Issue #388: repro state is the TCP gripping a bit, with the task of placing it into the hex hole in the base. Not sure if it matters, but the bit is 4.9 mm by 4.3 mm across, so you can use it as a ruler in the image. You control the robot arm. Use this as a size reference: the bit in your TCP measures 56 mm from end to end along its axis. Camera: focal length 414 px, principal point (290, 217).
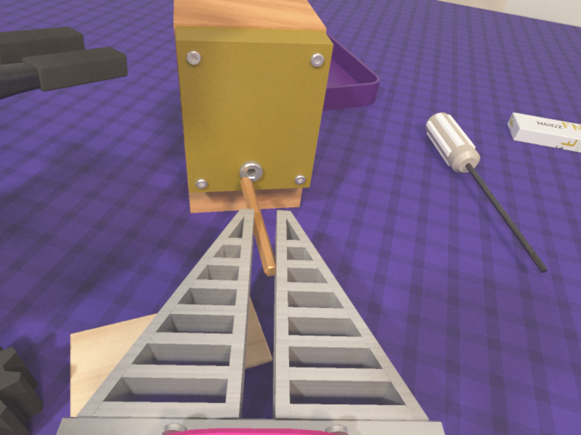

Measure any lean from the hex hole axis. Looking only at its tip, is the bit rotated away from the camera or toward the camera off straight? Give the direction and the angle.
Away from the camera, 5°

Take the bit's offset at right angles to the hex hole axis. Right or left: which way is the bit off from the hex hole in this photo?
It's off to the left.

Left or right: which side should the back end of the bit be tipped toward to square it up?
Left

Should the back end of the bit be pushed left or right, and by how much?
Left, 3°

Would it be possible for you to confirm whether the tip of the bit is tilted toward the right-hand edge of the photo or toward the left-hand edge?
It is tilted toward the left-hand edge.

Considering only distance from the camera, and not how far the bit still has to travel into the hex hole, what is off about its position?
It is too far from the camera
